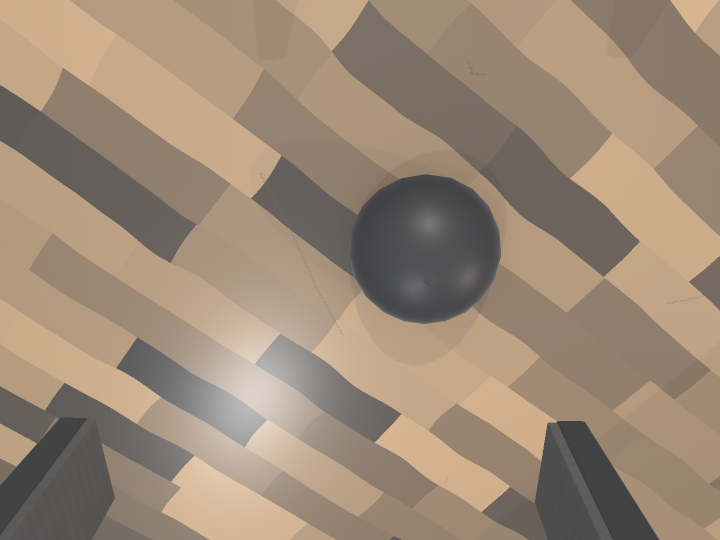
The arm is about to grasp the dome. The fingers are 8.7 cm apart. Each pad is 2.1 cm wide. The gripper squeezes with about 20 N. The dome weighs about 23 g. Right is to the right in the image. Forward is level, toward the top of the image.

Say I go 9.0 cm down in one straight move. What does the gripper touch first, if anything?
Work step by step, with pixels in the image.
Path of the gripper's tip: (321, 460) to (343, 277)
Height above the table: 9.4 cm to 0.4 cm
After 7.3 cm, a finger hits the dome at (479, 271).
Answer: The dome
